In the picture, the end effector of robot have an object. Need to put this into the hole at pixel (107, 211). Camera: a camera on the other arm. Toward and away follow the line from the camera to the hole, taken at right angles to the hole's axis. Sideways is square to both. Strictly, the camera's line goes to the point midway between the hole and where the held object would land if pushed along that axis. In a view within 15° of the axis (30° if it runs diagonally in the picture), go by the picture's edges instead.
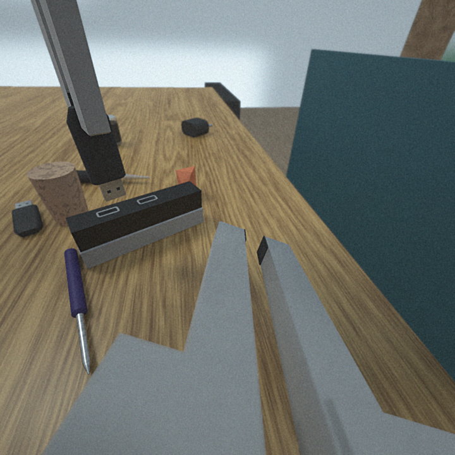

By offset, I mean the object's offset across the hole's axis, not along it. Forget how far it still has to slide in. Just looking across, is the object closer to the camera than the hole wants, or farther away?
closer
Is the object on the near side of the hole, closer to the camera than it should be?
Yes
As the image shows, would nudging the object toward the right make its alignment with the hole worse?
Yes
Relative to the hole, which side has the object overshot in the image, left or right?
Right
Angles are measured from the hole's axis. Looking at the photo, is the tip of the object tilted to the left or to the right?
To the right.
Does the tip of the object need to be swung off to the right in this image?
No.
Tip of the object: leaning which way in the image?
Right
